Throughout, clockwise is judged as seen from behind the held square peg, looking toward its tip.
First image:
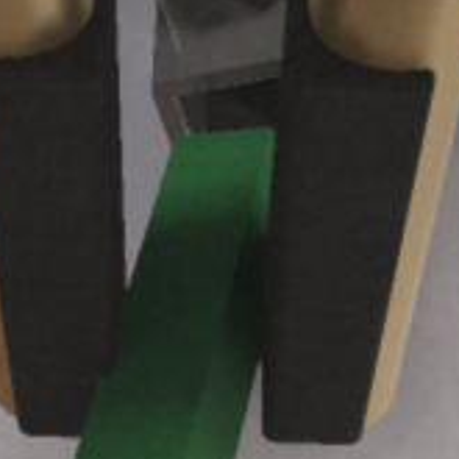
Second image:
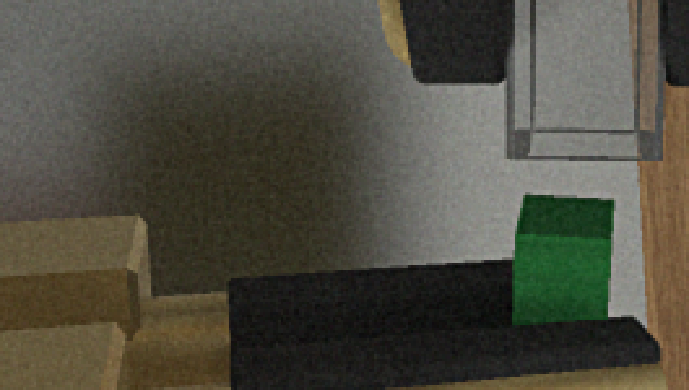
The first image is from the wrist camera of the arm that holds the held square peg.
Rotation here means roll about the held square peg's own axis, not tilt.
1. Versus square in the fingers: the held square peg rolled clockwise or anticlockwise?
anticlockwise
